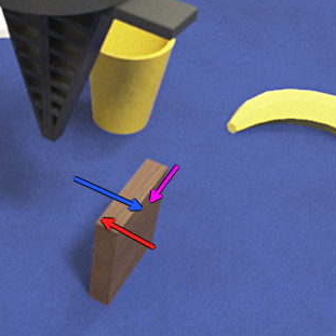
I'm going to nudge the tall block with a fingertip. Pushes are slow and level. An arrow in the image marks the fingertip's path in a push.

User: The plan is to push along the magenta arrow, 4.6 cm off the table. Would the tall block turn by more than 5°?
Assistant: No.
